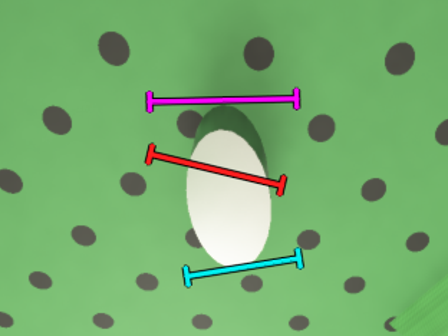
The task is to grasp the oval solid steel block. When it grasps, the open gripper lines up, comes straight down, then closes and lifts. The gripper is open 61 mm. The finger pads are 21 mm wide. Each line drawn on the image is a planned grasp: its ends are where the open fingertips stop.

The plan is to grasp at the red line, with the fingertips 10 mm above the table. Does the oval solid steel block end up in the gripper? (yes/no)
yes
